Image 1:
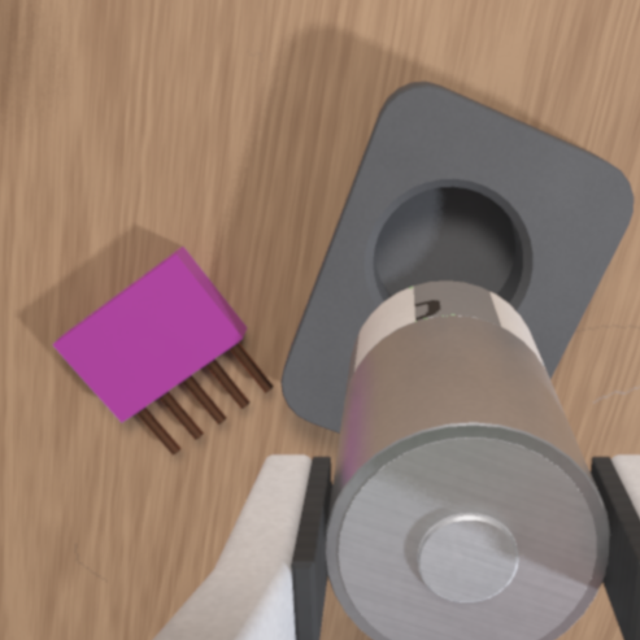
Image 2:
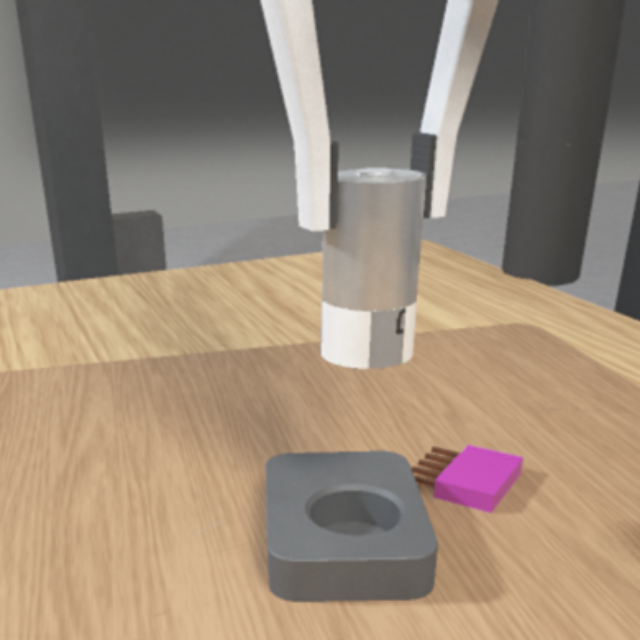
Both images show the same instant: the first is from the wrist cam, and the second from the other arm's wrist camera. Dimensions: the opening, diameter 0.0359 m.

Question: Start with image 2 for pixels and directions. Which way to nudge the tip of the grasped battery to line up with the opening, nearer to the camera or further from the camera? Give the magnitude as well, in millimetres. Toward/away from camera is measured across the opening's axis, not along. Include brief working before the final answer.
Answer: Image 2: tip at (366, 353), opening at (355, 508)
Image 1: tip at (443, 372), opening at (448, 265)
Let g be the gap along the axis, d the offset away from image 2's camera, and s the offset to the right in image 2
s ≈ 1.7 mm
In image 2 it looks 56.3 mm out along the axis: 0.86 g + 0.51 d = 56.3
In image 1 it looks -5.5 mm across the axis (right is positive): -0.71 d - 0.7 s = -5.5
Solving: g = 61.9 mm, d = 6.1 mm
So: nearer, 6.1 mm
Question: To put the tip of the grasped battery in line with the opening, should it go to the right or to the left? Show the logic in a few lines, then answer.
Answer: Tip at (366, 353), opening at (355, 508)
Gap along the axis ≈ 61.9 mm
Pushed straight in, it lands at (359, 500)
Its miss has a component of 4.4 px to the right
Scale that way ≈ 2.54 px/mm
Offset = 4.4 / 2.54 = 1.7 mm
So: left
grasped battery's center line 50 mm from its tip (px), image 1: (461, 509)
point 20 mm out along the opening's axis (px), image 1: (454, 287)
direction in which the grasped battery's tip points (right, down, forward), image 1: [0.00, -0.42, 0.91]
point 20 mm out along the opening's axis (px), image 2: (357, 463)
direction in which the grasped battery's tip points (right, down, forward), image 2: [0.03, 0.88, 0.48]
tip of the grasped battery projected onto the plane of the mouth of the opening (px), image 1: (429, 284)
